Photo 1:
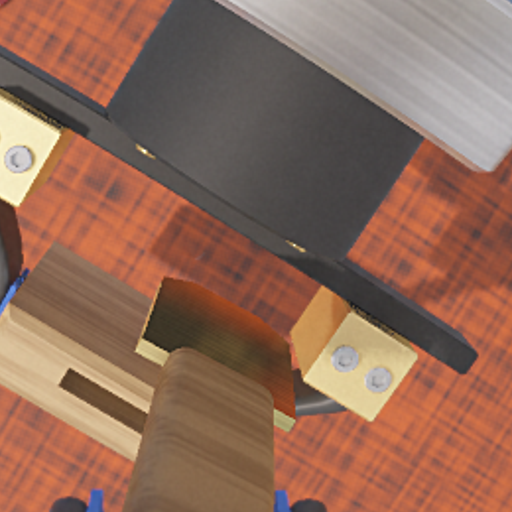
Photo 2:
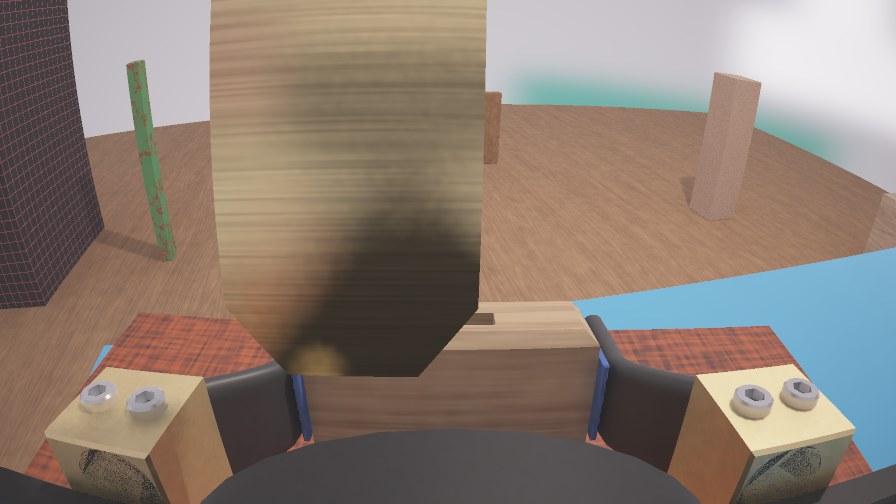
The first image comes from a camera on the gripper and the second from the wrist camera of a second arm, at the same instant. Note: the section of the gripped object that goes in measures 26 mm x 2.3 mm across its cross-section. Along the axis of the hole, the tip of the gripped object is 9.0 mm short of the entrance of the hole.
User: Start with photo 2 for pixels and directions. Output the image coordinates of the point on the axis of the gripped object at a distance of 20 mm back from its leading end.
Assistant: (344, 186)

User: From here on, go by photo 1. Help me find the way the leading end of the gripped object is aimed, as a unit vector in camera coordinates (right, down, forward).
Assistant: [0.07, -0.34, 0.94]

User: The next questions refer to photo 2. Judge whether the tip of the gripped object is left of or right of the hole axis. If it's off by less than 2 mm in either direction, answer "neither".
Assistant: Left

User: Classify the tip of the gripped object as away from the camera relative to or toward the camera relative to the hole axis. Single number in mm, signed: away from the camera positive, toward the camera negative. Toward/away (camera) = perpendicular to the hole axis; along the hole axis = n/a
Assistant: -32.3

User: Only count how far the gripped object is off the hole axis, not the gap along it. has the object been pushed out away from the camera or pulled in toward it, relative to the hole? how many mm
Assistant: pulled in toward the camera, 32.3 mm

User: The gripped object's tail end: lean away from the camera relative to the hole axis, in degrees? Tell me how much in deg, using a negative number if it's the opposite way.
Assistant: 2

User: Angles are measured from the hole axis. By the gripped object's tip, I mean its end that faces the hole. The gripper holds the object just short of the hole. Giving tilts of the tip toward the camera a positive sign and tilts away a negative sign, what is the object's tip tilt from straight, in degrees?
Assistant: +2°

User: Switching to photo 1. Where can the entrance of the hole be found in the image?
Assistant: (123, 411)

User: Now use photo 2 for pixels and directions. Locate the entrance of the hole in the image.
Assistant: (412, 319)

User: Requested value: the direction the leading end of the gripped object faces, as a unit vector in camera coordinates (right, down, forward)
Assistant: [-0.02, 0.96, 0.27]

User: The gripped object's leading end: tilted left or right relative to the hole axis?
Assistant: Left

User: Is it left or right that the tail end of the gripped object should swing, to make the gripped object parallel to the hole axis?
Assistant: Left

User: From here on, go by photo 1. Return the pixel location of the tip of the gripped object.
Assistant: (226, 302)

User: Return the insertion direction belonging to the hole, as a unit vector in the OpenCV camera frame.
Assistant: [0.03, -0.33, 0.94]

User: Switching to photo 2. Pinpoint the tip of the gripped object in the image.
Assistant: (353, 373)

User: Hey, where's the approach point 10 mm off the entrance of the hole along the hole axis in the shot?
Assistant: (410, 264)

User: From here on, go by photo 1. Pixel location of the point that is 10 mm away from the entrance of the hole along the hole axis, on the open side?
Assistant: (118, 431)

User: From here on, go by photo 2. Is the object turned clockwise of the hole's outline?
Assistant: No.

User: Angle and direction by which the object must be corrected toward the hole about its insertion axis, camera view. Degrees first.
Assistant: 4° clockwise

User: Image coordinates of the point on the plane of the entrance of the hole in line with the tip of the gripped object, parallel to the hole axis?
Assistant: (360, 438)

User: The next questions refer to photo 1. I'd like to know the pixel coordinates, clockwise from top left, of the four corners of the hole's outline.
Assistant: (69, 367), (188, 437), (176, 455), (57, 385)

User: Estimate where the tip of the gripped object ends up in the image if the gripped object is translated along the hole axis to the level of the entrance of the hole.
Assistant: (226, 290)

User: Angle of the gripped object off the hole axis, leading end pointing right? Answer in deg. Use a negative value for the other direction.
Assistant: 2

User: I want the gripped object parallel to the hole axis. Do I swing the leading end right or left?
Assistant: Left
